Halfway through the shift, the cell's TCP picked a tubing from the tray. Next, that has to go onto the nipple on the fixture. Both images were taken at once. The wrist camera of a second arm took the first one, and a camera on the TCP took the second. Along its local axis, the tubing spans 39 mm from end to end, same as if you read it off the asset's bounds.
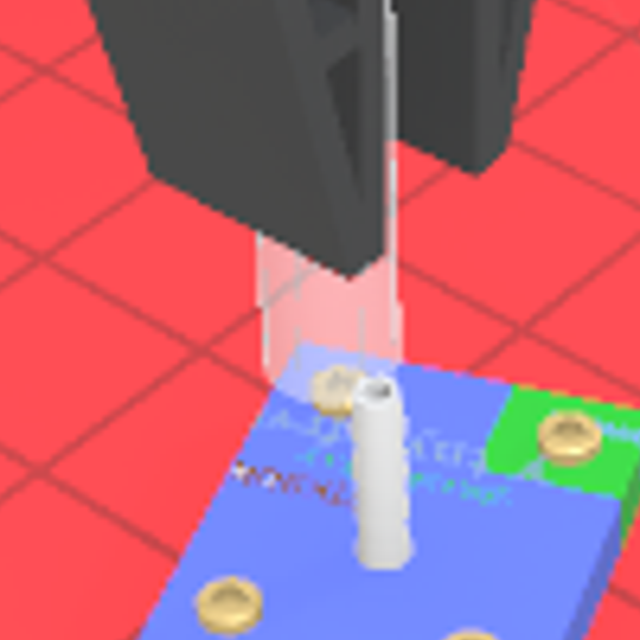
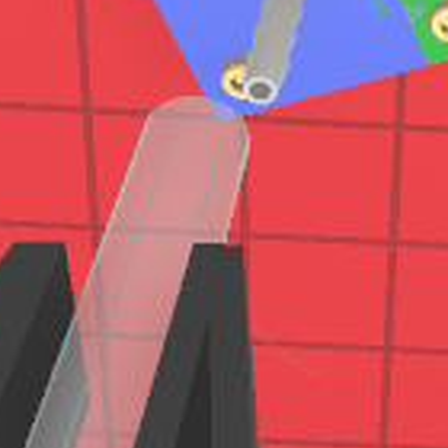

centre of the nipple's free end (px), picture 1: (376, 390)
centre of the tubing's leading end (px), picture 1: (331, 362)
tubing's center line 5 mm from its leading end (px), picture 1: (329, 308)
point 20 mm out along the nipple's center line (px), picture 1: (366, 172)
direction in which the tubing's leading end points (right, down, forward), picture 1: [0.01, 0.76, 0.65]
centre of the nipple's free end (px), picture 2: (260, 90)
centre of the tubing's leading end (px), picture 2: (198, 134)
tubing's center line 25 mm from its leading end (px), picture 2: (110, 411)
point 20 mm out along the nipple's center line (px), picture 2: (210, 275)
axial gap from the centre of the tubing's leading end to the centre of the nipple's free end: 5.8 mm
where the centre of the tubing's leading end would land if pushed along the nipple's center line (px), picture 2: (213, 88)
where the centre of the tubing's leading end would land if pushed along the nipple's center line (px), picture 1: (335, 423)
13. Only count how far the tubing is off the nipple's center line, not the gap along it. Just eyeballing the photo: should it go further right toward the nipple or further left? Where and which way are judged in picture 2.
It should go further right.
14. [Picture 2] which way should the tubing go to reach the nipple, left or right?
right
